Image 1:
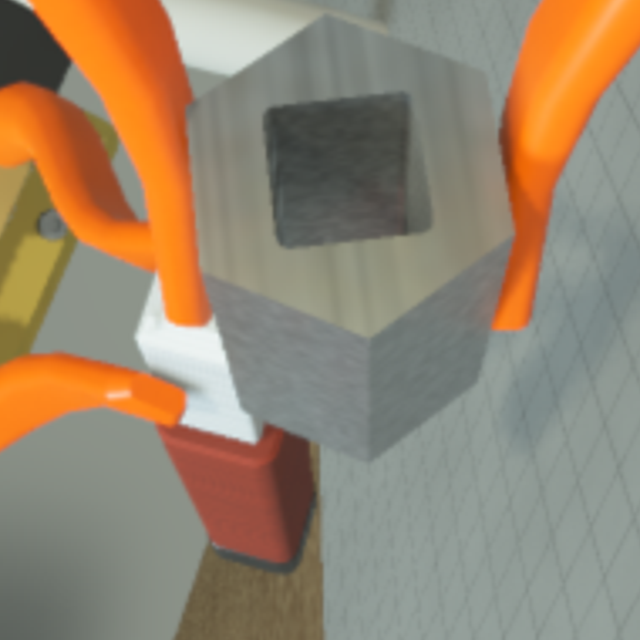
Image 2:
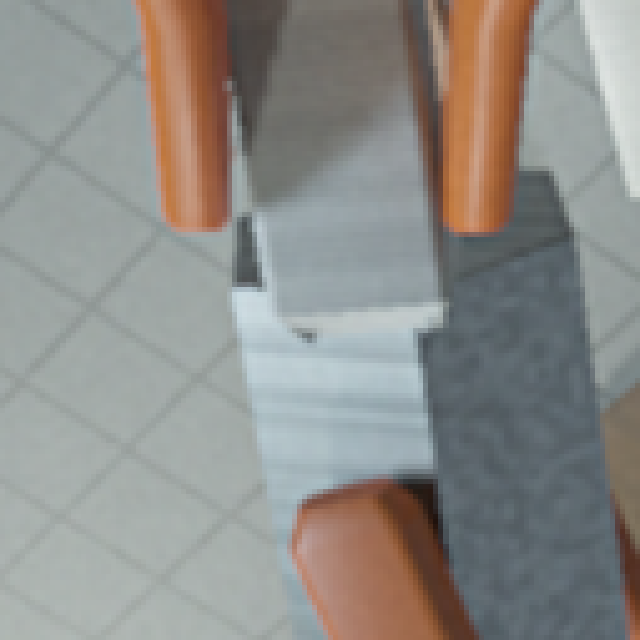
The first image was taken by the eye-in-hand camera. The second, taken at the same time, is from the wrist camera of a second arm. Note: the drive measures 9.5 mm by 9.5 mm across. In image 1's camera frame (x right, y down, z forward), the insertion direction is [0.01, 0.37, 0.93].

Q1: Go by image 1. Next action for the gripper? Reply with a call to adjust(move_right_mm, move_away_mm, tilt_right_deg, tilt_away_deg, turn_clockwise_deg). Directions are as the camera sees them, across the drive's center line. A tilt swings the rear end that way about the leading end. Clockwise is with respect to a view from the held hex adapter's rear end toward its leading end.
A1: adjust(-12.0, 5.1, 0, -1, 22)
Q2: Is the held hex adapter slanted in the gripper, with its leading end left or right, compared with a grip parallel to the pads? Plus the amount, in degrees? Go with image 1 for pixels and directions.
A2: 1° right
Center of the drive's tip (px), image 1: (201, 296)
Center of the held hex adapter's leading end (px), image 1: (351, 332)
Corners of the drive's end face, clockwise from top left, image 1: (171, 244), (258, 266), (232, 351), (143, 327)
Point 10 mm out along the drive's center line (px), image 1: (190, 256)
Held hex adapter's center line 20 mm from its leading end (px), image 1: (348, 247)
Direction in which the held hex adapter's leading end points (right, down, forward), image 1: [0.02, 0.38, 0.92]
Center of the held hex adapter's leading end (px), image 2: (397, 223)
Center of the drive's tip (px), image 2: (373, 309)
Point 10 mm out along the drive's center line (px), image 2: (399, 478)
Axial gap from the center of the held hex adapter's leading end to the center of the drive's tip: 0.3 mm
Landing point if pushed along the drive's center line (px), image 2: (396, 218)
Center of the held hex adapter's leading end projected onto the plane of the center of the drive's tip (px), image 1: (351, 333)
